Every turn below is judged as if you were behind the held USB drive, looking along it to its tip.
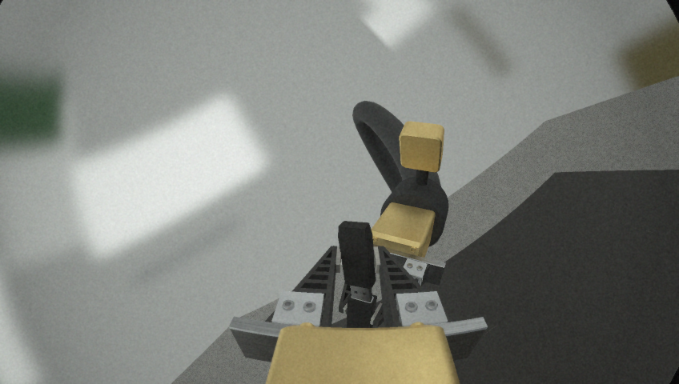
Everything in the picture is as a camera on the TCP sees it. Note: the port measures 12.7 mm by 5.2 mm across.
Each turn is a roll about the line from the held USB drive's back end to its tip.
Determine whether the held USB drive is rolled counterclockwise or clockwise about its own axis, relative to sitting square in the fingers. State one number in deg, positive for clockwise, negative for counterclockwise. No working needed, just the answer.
24
